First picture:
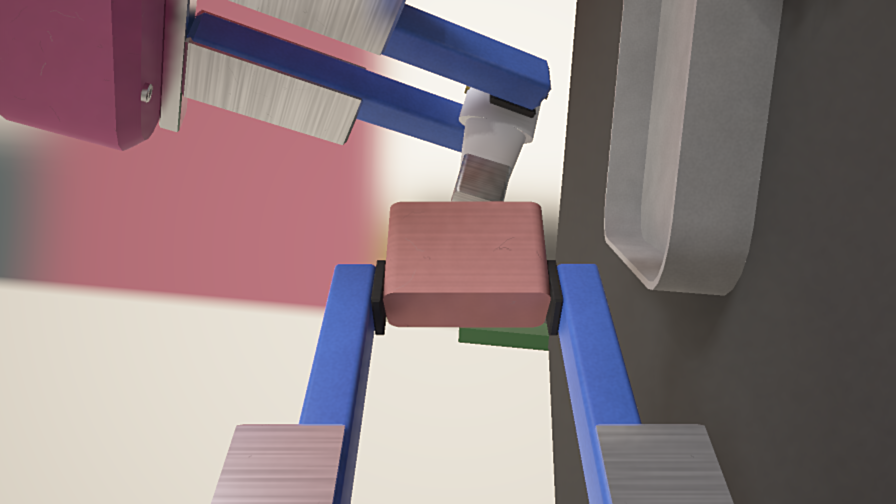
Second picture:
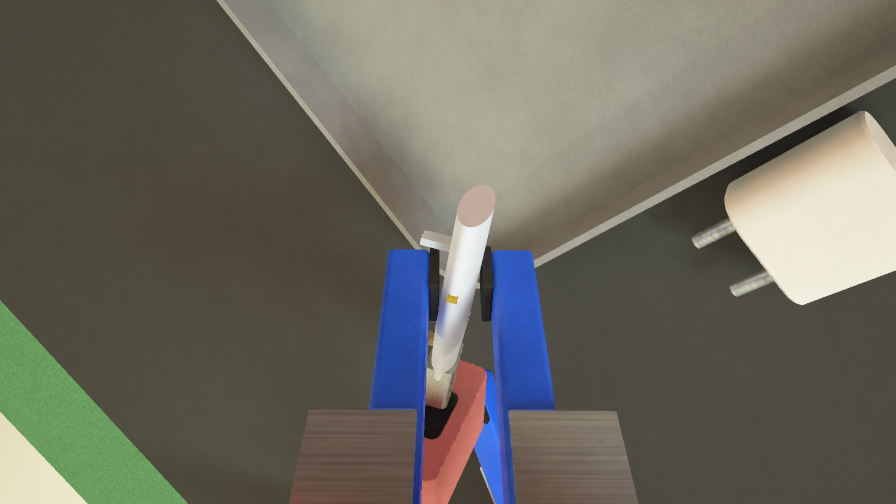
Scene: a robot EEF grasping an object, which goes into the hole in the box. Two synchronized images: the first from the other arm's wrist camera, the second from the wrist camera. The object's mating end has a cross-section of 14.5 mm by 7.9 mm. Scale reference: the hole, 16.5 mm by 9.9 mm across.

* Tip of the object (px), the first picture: (476, 204)
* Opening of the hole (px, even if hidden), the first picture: (465, 222)
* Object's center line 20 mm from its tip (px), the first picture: (490, 150)
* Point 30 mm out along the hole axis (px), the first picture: (464, 143)
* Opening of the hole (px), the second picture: (433, 411)
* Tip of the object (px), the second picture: (437, 389)
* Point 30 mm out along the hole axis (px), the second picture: (431, 344)
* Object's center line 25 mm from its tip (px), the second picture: (452, 320)
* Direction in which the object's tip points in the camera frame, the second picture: [-0.17, 0.84, 0.52]
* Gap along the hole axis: 6.3 mm
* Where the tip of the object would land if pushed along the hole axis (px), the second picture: (437, 402)
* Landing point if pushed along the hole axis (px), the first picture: (476, 222)

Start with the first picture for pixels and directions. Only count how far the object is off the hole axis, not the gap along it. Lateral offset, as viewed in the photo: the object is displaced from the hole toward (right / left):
Right

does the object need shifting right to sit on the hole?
no

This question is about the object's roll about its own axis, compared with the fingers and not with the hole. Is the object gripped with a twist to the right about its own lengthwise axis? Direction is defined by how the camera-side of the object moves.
No

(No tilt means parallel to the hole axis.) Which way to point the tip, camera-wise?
Toward the camera.

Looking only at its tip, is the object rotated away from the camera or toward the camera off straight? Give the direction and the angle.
Away from the camera, 4°

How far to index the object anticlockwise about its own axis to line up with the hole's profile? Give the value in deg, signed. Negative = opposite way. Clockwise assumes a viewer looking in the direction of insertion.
-11
